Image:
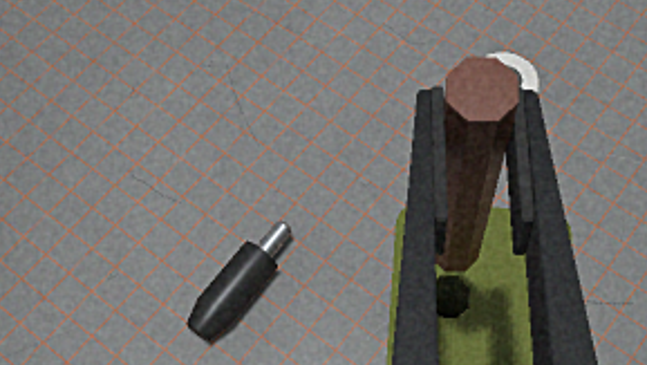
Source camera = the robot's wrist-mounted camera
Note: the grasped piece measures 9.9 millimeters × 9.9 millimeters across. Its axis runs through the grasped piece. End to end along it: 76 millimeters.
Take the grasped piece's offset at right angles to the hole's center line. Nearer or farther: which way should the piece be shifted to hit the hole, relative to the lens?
Farther
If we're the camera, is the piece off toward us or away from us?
toward us
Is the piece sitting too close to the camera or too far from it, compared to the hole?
Too close
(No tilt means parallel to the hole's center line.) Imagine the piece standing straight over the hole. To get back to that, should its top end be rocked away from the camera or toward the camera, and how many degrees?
Away from the camera, 6.4 degrees.
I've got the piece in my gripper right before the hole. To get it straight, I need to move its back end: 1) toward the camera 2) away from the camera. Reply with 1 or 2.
2
